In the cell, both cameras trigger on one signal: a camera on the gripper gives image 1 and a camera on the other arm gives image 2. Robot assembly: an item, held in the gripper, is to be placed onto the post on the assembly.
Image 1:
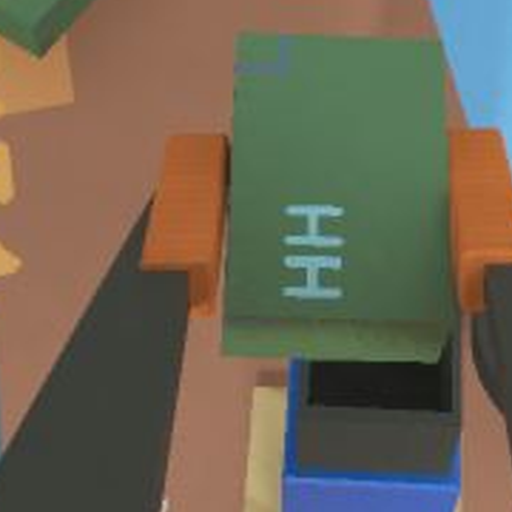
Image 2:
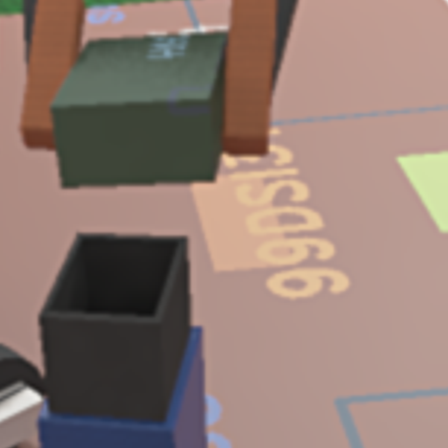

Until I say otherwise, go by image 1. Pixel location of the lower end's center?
[330, 218]
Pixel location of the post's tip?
[383, 307]
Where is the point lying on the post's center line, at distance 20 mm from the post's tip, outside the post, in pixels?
[392, 241]
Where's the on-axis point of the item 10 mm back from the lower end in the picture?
[337, 183]
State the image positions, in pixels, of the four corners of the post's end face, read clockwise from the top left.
[310, 197], [461, 206], [462, 427], [296, 419]
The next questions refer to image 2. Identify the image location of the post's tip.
[116, 274]
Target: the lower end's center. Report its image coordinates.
[152, 146]
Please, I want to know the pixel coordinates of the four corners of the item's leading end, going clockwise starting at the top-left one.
[96, 114], [234, 107], [216, 183], [60, 189]
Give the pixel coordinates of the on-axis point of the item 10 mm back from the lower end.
[146, 88]
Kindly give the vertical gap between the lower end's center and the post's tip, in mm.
25.0 mm
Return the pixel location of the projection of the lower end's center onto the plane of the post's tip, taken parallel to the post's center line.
[159, 277]
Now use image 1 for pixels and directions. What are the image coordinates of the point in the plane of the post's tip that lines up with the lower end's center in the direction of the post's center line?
[325, 302]
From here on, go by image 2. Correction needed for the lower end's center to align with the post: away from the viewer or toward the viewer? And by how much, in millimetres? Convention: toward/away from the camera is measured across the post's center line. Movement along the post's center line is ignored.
Away, 1.9 mm
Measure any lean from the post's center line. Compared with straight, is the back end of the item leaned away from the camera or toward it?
Away from the camera
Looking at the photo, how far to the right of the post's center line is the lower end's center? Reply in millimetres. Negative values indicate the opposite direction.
7.4
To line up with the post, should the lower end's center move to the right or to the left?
Left
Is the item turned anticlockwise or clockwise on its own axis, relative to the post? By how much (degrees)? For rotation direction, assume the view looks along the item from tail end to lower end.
Anticlockwise, 3°
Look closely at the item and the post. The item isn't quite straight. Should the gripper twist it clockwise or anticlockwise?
clockwise
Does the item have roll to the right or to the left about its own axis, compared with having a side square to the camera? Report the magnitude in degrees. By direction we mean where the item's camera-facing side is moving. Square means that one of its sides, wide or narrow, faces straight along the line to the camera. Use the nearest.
Left, 10°
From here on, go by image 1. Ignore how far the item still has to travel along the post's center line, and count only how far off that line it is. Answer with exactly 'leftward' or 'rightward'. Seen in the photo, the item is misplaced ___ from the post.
leftward
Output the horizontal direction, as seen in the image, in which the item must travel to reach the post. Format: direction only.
right
